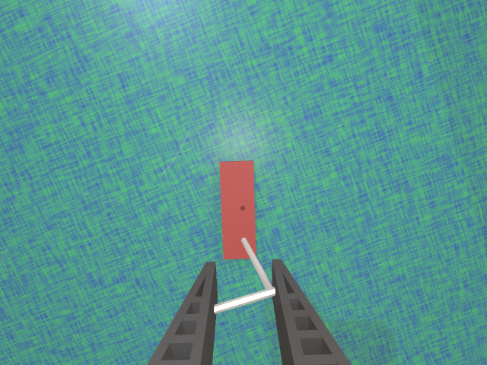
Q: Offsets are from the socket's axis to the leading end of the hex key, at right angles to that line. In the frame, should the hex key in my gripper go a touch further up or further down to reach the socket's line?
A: up

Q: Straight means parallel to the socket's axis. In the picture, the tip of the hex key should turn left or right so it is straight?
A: right

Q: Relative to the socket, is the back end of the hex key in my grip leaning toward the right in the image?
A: Yes

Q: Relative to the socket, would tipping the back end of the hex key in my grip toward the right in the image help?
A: No
